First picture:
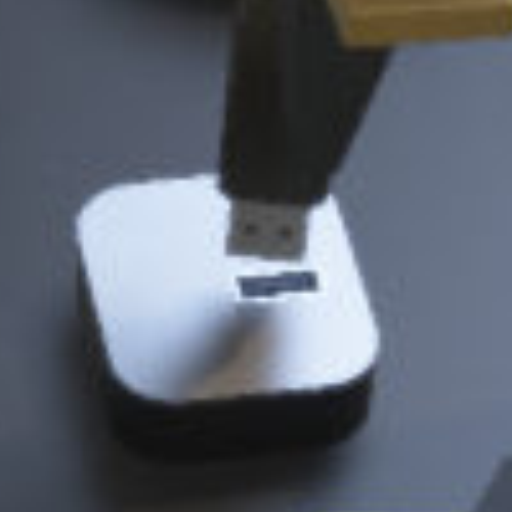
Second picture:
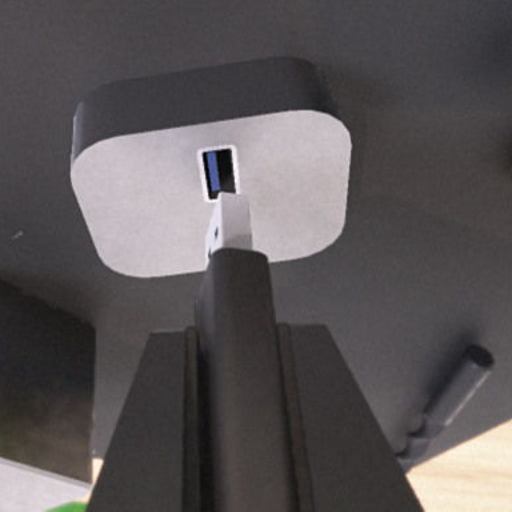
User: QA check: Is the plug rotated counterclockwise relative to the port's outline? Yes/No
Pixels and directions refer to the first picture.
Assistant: No
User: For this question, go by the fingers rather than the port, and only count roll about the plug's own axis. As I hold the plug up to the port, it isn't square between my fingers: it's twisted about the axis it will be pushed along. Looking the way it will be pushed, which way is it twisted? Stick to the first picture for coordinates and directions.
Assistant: Clockwise
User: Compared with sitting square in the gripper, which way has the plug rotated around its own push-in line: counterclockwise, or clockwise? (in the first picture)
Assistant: It has rotated clockwise, by 17 degrees.
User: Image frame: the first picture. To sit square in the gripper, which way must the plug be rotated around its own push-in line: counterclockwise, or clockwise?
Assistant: It must be rotated counterclockwise, by 17 degrees.
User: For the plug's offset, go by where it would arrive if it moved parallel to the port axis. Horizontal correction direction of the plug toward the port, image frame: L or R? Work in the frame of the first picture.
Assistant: R
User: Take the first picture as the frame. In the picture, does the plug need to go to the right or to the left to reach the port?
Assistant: It needs to go to the right.
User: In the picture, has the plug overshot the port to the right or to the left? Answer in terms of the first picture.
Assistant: It has overshot to the left.
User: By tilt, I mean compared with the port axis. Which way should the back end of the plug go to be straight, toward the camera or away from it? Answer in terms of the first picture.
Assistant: Toward the camera, by 5°.
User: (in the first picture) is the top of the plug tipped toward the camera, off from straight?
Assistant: no
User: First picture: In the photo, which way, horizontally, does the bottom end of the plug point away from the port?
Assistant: Left
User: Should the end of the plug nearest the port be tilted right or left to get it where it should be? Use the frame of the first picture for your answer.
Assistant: right
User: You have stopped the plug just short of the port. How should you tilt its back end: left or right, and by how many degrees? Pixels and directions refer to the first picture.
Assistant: Left, 2°
